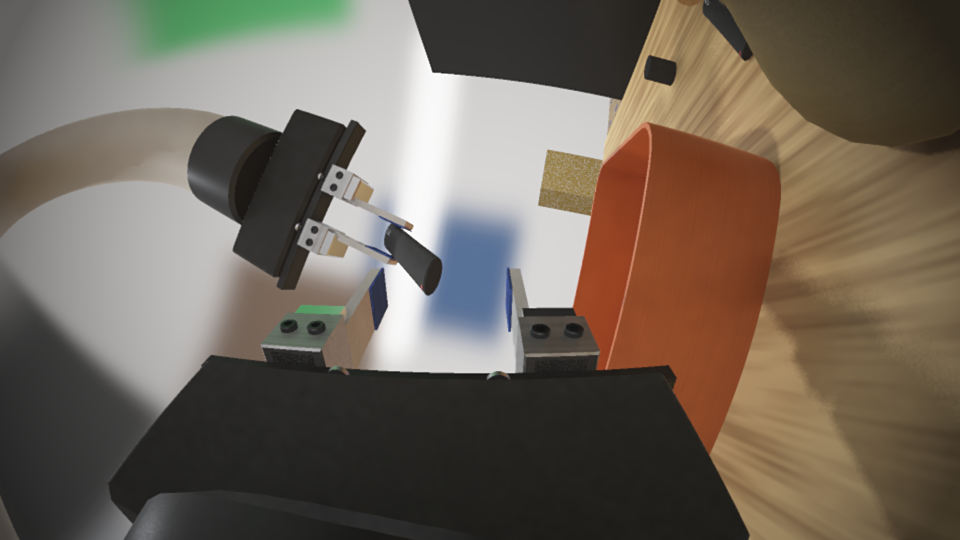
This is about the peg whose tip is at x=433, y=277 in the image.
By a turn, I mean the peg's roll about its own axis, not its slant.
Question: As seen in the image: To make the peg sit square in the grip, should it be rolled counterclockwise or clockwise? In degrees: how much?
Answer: 11.4 degrees clockwise
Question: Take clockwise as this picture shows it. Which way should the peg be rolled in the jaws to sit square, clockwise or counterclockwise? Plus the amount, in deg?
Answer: 11.4 degrees clockwise
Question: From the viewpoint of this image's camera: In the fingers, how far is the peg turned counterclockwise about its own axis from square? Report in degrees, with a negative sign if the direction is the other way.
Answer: 11.4
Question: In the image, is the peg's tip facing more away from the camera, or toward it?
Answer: Toward
